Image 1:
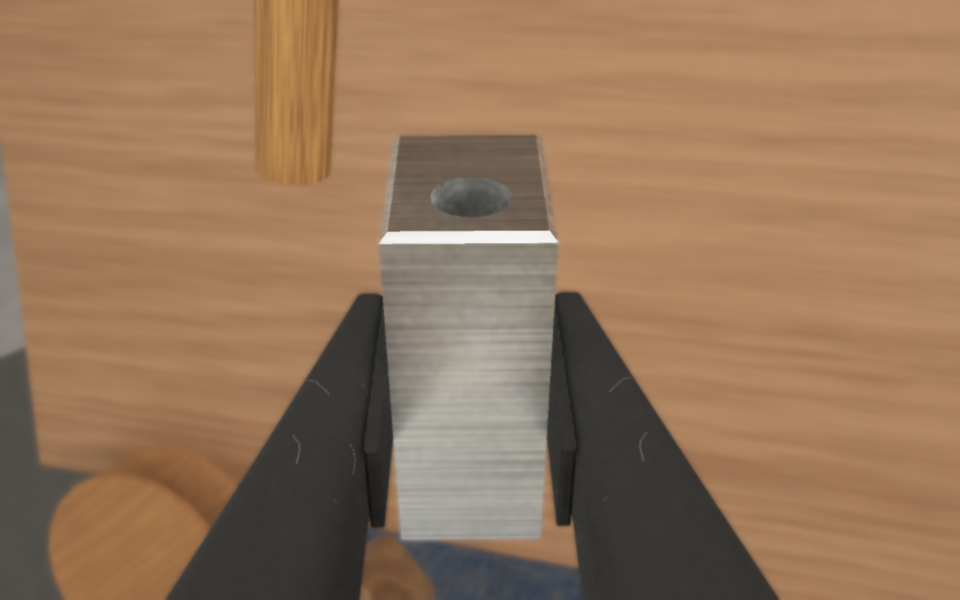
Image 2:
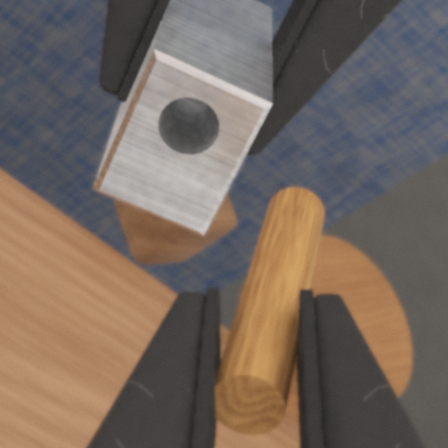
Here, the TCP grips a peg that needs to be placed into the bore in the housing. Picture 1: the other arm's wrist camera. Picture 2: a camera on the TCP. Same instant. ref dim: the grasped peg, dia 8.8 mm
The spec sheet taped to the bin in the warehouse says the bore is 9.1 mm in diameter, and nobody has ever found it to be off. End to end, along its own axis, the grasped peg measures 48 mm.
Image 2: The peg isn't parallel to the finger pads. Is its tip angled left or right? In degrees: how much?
8° right
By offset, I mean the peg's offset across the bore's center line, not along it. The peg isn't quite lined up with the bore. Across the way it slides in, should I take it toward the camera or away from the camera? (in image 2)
toward
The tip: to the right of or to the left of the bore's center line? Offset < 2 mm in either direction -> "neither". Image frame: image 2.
Right
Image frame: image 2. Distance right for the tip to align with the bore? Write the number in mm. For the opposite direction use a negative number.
-16.9
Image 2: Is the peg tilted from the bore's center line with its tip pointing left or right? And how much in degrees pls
8° right
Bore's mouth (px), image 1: (471, 196)
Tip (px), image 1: (292, 168)
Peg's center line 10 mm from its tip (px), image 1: (294, 85)
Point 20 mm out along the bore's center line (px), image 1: (470, 19)
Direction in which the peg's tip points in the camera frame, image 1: [-0.13, 0.84, 0.53]
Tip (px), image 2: (296, 212)
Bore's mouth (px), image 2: (188, 126)
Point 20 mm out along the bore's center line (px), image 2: (178, 187)
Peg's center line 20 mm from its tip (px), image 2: (279, 280)
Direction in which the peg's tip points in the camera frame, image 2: [0.16, -0.54, 0.83]
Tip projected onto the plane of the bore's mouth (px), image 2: (296, 210)
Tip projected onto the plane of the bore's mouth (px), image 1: (293, 174)
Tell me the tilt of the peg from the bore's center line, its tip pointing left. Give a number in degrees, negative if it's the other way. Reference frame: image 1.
+8
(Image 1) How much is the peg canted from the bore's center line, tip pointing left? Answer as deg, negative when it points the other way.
+8
